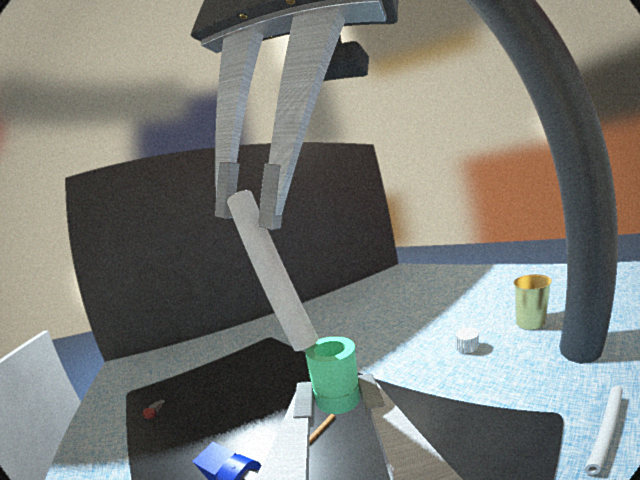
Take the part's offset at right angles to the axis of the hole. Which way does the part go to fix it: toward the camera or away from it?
Toward the camera, 4.5 mm.

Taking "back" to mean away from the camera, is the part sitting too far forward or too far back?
too far back

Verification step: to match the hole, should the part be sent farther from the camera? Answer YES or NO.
NO

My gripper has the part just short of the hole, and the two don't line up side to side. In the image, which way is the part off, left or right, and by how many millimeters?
Left, 12.2 mm

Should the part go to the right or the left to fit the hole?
It should go to the right.

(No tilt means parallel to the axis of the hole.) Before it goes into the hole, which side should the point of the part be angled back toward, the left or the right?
It should be angled back toward the left.

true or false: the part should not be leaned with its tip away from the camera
false
